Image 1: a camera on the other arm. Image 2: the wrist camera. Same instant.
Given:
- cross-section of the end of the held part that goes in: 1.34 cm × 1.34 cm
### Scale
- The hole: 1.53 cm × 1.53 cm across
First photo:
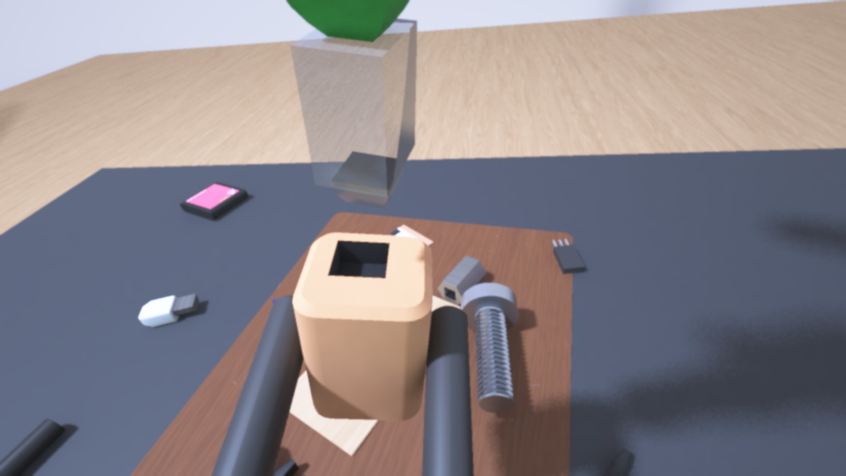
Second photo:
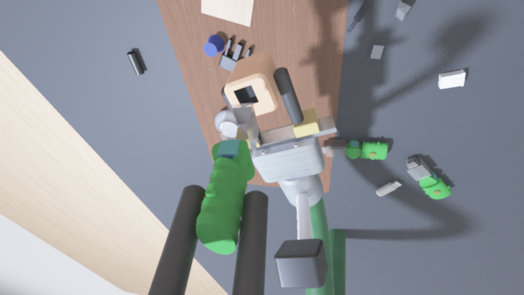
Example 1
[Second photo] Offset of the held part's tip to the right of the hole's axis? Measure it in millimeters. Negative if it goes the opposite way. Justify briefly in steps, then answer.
Tip at [246, 110], hole at [246, 96]
Gap along the axis ≈ 21.6 mm
Pushed straight in, it lands at [250, 95]
Its miss has a component of 3.6 px to the right
Scale that way ≈ 1.31 px/mm
Offset = 3.6 / 1.31 = 2.7 mm
=> 2.7

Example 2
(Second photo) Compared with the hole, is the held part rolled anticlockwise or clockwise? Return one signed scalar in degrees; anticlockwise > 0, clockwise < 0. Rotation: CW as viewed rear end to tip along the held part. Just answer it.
-13

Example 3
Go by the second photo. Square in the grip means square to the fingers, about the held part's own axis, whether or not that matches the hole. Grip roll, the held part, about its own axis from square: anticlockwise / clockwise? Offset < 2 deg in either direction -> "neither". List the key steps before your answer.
Across its tip, its midline runs from [239, 110] to [252, 109]
Square in the fingers, that would run from [239, 109] to [252, 111]
So it's rolled about 15° anticlockwise
=> Anticlockwise

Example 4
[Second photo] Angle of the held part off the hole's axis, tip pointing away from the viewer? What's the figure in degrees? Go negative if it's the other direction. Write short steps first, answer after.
If it were straight, the held part would be seen about 32° from end-on
It's seen about 37° from end-on
Its rear end leans 37 - 32 = 5° away from the viewer, so its tip points toward the viewer
=> -5

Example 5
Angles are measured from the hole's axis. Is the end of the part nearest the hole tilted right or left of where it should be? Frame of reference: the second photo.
left

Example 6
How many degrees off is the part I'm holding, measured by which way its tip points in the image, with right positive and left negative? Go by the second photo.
-2°

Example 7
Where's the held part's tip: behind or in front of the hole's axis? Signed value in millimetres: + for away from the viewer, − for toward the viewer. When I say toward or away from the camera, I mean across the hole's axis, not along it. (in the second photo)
-1.9

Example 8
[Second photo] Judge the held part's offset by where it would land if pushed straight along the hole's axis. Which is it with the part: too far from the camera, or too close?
Too close to the camera, 1.9 mm.
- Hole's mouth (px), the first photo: [360, 258]
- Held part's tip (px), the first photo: [370, 193]
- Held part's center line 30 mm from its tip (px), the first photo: [362, 69]
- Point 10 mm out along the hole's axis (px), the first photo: [359, 229]
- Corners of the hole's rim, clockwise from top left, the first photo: [337, 240], [389, 242], [385, 278], [327, 275]
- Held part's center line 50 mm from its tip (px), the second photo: [234, 163]
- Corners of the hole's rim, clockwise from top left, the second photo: [233, 91], [251, 84], [259, 102], [241, 107]
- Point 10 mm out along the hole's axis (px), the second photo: [244, 103]
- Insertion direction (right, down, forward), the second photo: [0.08, -0.64, 0.77]
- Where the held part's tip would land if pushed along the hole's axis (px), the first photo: [372, 259]
